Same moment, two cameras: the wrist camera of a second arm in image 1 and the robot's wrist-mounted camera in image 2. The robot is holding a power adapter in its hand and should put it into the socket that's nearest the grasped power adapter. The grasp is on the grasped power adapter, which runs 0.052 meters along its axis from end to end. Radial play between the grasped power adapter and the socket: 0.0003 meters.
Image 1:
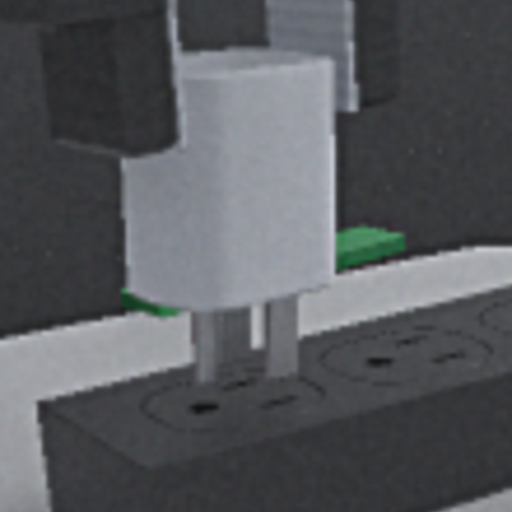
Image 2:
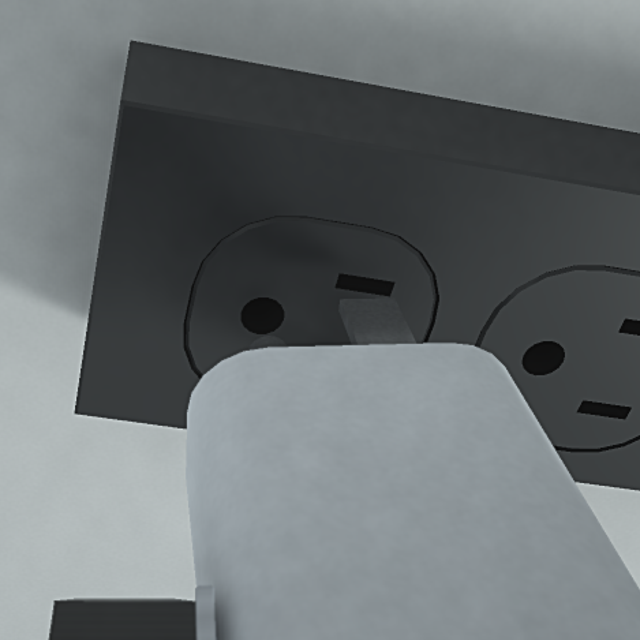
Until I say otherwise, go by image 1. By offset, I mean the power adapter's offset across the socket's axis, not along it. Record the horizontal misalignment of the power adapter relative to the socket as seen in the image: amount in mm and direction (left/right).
0.7 mm right
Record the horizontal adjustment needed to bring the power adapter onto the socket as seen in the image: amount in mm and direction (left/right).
0.7 mm left
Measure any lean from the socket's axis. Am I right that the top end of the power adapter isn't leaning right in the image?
No
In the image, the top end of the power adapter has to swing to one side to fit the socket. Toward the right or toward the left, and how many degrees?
Toward the left, 3°
